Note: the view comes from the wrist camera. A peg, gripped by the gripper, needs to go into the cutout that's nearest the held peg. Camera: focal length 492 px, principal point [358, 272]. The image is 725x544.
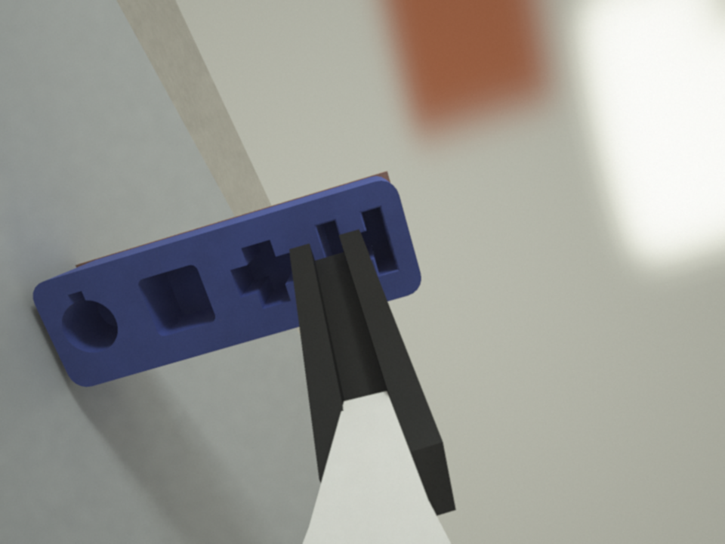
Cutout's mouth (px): [357, 248]
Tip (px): [333, 268]
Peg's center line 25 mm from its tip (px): [341, 301]
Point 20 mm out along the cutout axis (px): [357, 256]
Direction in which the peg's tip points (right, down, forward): [-0.18, -0.53, 0.83]
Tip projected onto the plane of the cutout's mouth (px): [334, 260]
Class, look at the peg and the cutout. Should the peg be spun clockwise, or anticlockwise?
anticlockwise
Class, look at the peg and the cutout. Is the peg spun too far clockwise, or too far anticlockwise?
clockwise
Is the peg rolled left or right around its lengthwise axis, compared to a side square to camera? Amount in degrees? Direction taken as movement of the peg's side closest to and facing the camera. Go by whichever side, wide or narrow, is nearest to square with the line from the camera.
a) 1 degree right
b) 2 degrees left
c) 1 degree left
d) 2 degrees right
b
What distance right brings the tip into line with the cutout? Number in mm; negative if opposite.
+10.7
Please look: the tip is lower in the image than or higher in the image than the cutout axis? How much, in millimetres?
5.8 mm lower
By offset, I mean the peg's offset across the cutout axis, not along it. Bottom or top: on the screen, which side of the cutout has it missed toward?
bottom
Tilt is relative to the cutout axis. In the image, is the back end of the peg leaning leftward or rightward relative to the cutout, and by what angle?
Rightward, 10°
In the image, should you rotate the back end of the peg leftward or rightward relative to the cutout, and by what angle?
Leftward, 10°
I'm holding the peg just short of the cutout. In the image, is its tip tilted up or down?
Up
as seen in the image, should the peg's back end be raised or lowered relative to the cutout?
it should be raised.
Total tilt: 22 degrees
